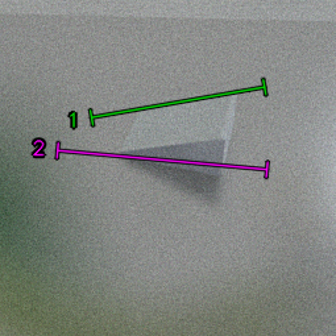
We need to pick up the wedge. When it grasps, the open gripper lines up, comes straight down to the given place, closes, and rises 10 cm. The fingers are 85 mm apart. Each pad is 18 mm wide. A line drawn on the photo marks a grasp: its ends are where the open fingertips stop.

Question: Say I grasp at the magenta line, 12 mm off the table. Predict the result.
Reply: It slips out as the fingers close.
